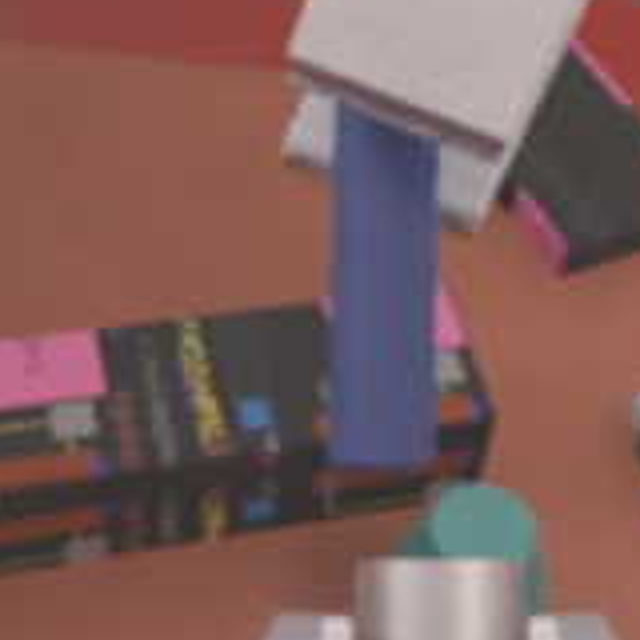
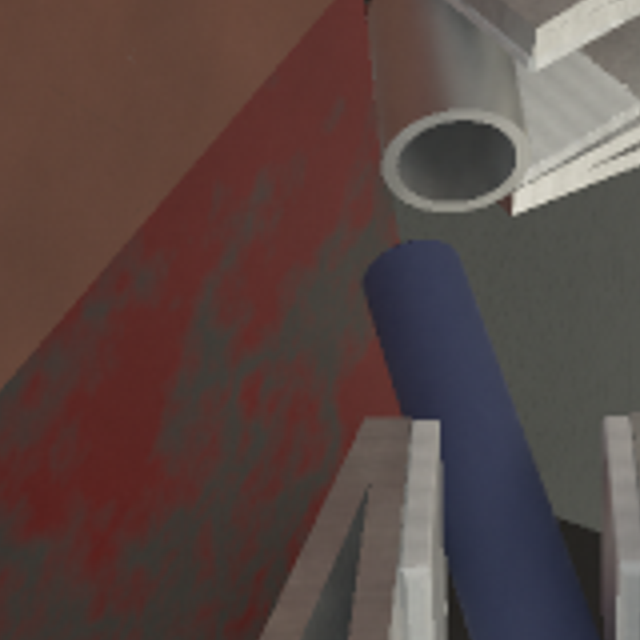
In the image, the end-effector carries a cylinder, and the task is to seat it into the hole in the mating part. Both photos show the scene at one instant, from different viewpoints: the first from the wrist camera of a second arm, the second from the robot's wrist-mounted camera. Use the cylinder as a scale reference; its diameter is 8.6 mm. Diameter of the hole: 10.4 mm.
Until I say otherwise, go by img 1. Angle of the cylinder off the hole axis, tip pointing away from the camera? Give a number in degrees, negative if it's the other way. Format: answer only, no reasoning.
10

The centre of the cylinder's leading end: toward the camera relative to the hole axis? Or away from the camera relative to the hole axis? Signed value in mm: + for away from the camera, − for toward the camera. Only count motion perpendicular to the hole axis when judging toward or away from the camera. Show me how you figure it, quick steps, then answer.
Img 1: tip at (380, 467), hole at (440, 561)
Img 2: tip at (410, 268), hole at (457, 162)
Let g be the gap along the axis, d the offset away from img 1's camera, and s the offset to the right in img 1
s ≈ -4.7 mm
In img 1 it looks 7.5 mm out along the axis: 1.0 g - 0.02 d = 7.5
In img 2 it looks -5.2 mm across the axis (right is positive): -0.99 d + 0.15 s = -5.2
Solving: g = 7.6 mm, d = 4.5 mm
So: 4.5

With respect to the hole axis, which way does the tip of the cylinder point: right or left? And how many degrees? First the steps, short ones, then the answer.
Tip at (380, 467)
20 mm back along its center line: (385, 217)
If it were straight, that would be at (382, 223)
The difference has a component of 3.3 px right
At about 12.28 px/mm, that's 3.3 / 12.28 = 0.3 mm
Its tail end leans asin(0.3 / 20) = 1° that way, so its tip points left
So: 1° left

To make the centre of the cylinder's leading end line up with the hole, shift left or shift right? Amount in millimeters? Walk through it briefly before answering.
Tip at (380, 467), hole at (440, 561)
Gap along the axis ≈ 7.6 mm
Pushed straight in, it lands at (380, 562)
Its miss has a component of 59.9 px left
Scale that way ≈ 12.83 px/mm
Offset = 59.9 / 12.83 = 4.7 mm
So: 4.7 mm right
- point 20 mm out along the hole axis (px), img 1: (440, 304)
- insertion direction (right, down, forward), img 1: [0.00, 0.98, -0.19]
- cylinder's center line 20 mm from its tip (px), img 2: (476, 465)
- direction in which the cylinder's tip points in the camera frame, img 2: [-0.30, -0.67, 0.68]
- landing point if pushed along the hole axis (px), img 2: (402, 201)

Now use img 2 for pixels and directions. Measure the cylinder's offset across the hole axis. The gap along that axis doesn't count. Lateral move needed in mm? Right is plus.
5.1 mm

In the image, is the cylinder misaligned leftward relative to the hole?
Yes
